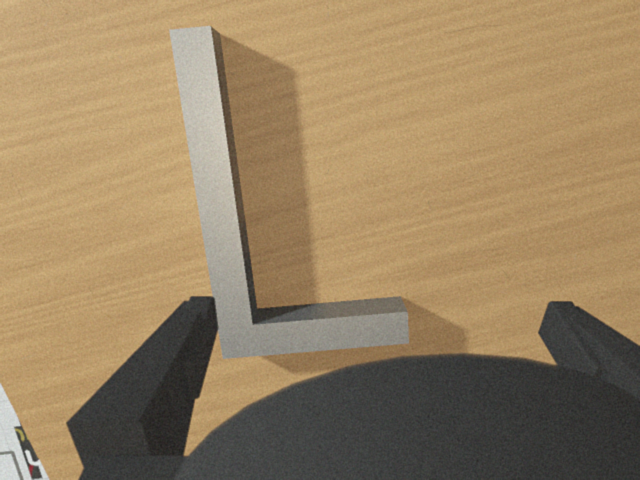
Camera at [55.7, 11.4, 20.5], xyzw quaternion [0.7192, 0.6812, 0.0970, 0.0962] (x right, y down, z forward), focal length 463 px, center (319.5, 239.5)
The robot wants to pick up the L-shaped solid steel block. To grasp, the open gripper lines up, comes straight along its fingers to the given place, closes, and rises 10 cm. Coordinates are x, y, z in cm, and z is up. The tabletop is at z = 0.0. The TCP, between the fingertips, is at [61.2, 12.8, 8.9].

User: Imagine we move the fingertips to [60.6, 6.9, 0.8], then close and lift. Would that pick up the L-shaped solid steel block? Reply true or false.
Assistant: true

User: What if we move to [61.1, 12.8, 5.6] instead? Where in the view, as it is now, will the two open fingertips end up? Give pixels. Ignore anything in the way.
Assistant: [236, 269] and [497, 272]

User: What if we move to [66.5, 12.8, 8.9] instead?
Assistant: [237, 474] and [528, 476]

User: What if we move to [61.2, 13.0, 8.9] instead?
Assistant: [223, 312] and [548, 316]

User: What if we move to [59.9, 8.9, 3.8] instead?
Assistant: [136, 228] and [375, 232]

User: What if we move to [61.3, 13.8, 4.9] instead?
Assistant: [267, 267] and [514, 271]
